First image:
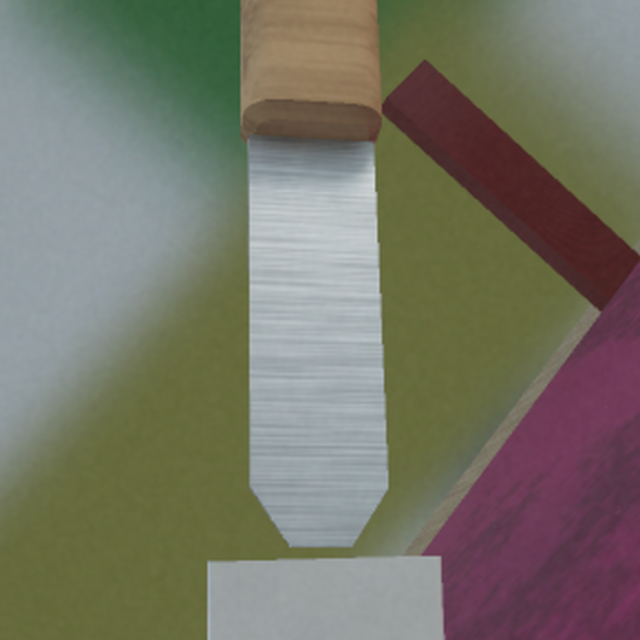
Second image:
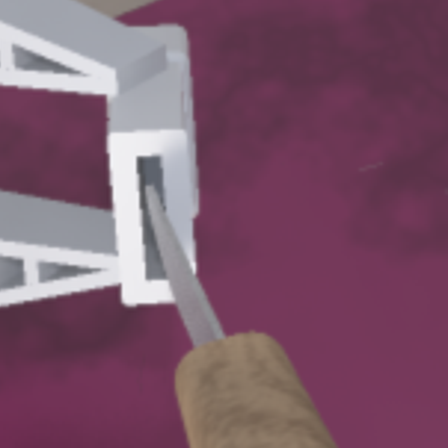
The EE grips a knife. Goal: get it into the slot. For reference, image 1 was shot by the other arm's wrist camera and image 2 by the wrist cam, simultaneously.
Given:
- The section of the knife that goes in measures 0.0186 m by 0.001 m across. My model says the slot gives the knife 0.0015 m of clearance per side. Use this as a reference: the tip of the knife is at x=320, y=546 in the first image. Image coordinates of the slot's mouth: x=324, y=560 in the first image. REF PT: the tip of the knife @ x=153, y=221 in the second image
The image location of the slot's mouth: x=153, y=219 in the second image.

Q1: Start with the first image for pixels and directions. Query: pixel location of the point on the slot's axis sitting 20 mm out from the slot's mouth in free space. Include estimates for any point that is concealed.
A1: x=320, y=411

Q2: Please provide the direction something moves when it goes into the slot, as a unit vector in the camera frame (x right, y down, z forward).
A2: [0.03, 0.99, -0.15]

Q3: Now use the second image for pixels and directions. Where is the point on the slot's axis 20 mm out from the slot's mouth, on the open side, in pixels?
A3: x=154, y=269

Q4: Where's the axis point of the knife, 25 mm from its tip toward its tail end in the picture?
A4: x=182, y=284

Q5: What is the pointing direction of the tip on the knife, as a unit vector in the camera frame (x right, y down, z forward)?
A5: [-0.30, -0.39, 0.87]

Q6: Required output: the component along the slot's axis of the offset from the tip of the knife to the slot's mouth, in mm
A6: 1.9 mm

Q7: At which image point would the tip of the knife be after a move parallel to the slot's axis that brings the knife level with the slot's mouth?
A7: x=153, y=216

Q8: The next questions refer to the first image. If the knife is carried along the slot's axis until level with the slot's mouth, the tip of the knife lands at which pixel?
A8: x=321, y=560

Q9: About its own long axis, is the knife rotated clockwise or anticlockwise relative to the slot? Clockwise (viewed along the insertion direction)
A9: Anticlockwise

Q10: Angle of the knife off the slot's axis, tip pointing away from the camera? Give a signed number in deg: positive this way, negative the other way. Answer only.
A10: -9
